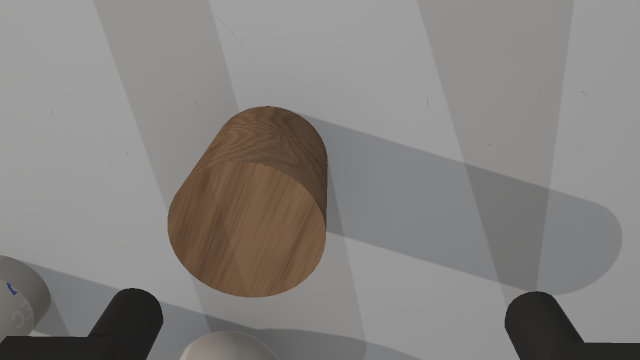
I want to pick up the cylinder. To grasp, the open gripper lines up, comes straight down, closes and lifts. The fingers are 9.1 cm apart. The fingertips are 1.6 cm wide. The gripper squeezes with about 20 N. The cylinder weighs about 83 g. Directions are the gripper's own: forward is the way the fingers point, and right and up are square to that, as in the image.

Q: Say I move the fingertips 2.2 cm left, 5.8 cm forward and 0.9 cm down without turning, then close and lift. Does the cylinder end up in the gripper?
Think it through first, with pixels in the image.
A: Open fingertips: [161, 226] and [391, 227]
Their height above the table: 3.9 cm
Way in: clear.
The fingers overlap it by 2.3 cm from their tips.
Width at the pads: 5.1 cm
Once gripped, the pads press on it about 5° from head-on.
Weight: about 83 g
Center of mass: [260, 192], 1.1 cm horizontally from the middle of where it's gripped
The pads can hold that.
Answer: Yes

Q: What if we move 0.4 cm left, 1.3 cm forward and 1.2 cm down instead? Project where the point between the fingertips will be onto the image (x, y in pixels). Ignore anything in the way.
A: [318, 314]

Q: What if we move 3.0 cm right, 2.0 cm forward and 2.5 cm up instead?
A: [438, 193]
